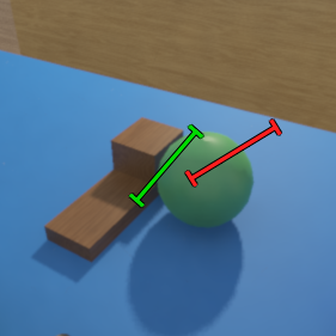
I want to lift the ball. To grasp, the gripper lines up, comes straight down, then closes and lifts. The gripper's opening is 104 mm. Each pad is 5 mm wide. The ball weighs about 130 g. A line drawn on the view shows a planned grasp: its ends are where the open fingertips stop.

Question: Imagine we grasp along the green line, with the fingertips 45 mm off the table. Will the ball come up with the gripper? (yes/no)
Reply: no
